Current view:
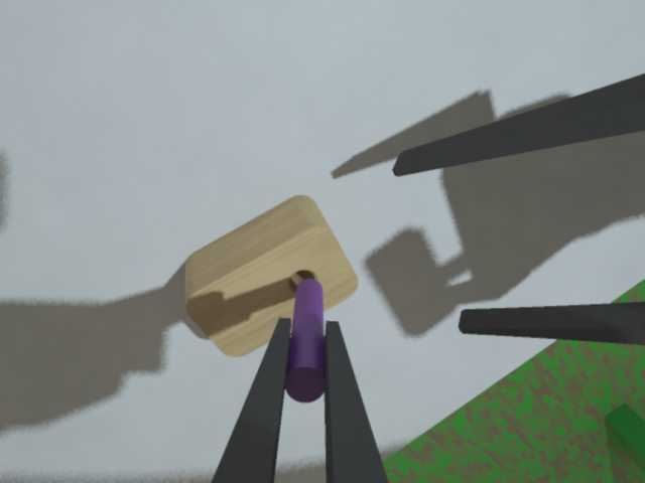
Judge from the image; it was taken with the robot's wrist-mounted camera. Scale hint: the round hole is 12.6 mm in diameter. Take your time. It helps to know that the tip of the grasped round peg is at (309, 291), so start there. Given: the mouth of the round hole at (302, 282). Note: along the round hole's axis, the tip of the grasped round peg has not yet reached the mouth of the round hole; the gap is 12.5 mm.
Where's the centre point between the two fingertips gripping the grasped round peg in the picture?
(307, 335)

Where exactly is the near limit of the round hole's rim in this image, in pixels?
(298, 272)

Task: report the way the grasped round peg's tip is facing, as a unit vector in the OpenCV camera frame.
[-0.01, -0.26, 0.97]

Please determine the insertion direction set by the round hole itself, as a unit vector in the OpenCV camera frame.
[-0.25, -0.48, 0.84]

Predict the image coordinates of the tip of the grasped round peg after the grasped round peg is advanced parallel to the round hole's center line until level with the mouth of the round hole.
(303, 276)

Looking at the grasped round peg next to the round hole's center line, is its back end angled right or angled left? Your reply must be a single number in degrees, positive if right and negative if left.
-9

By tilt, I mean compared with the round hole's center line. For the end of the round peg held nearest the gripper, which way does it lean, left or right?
left

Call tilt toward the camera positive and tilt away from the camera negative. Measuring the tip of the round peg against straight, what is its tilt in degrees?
-19°

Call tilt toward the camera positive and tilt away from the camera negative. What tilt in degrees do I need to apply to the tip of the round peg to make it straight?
+19°

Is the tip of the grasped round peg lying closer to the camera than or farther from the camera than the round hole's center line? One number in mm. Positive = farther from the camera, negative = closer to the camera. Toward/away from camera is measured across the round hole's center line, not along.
-3.3
